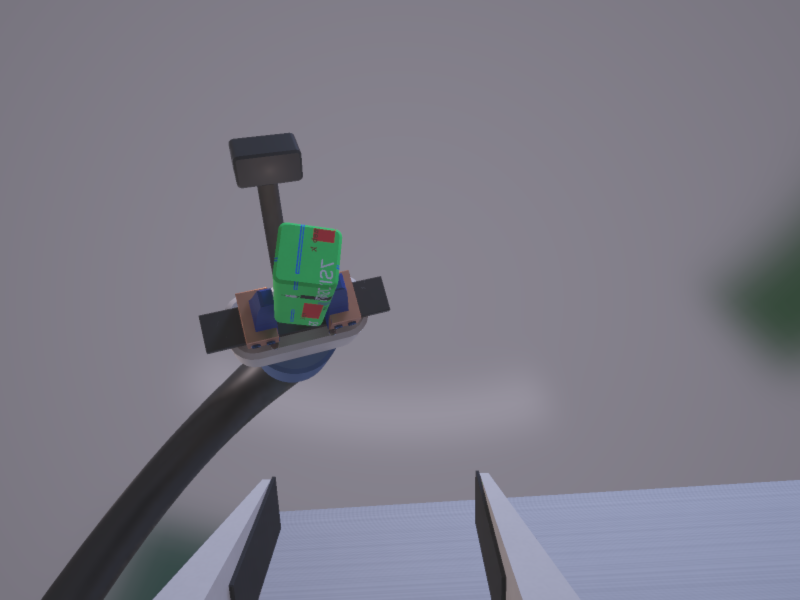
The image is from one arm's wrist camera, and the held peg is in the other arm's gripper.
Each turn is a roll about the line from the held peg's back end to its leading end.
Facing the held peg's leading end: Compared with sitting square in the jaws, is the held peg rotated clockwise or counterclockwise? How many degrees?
clockwise, 19.6 degrees

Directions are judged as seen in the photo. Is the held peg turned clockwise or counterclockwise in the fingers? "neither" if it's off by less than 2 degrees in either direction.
clockwise
